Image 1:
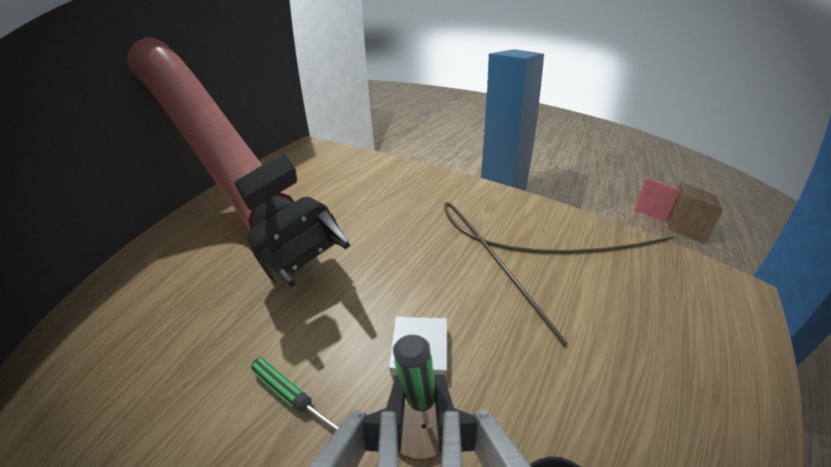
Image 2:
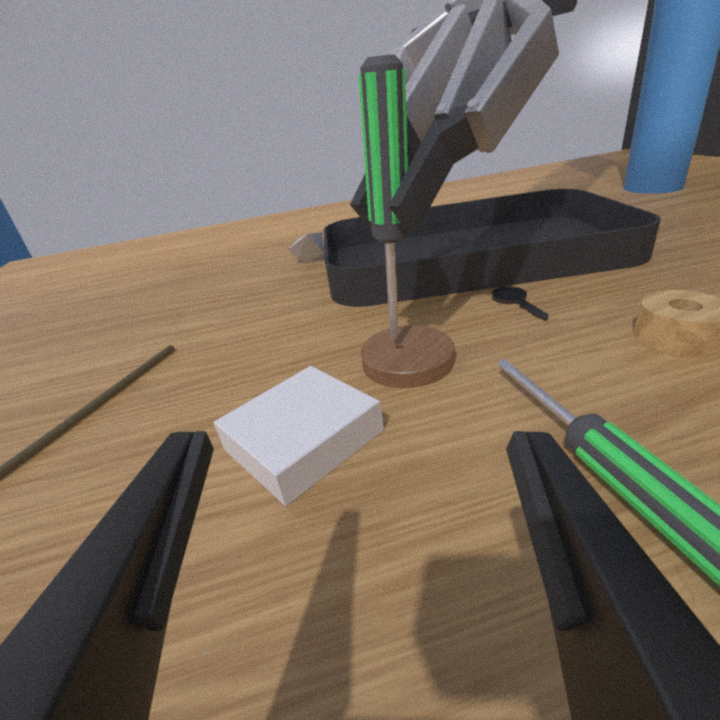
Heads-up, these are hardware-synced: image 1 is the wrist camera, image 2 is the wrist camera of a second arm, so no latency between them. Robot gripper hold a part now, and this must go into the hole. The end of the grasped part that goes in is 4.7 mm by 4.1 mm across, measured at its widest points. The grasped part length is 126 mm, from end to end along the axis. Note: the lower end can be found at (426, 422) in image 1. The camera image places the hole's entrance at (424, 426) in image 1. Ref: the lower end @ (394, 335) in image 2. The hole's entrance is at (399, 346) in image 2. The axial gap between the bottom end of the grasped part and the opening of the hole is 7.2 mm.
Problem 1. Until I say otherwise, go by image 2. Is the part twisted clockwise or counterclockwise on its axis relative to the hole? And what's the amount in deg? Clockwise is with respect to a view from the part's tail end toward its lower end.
Unclear from this view: probably between 27° clockwise and 14° counterclockwise. A closer look or another angle would help.
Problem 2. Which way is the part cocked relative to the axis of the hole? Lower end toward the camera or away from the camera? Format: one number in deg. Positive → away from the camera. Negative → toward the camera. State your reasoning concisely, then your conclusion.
If it were straight, the part would be seen about 61° from end-on
It's seen about 60° from end-on
Its tail end leans 61 - 60 = 1° toward the camera, so its lower end points away from the camera
So: 1
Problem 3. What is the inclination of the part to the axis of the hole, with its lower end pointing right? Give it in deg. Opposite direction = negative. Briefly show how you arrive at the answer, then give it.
Lower end at (394, 335)
50 mm back along its center line: (390, 246)
If it were straight, that would be at (386, 246)
The difference has a component of 3.8 px right
At about 2.06 px/mm, that's 3.8 / 2.06 = 1.8 mm
Its tail end leans asin(1.8 / 50) = 2° that way, so its lower end points left
So: -2
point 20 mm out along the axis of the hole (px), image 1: (423, 419)
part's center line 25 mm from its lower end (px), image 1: (424, 413)
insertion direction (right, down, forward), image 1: [0.03, 0.78, 0.62]
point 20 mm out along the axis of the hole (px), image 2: (397, 314)
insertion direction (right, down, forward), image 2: [0.12, 0.84, 0.52]
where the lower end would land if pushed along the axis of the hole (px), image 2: (395, 346)
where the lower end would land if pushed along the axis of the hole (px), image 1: (426, 424)
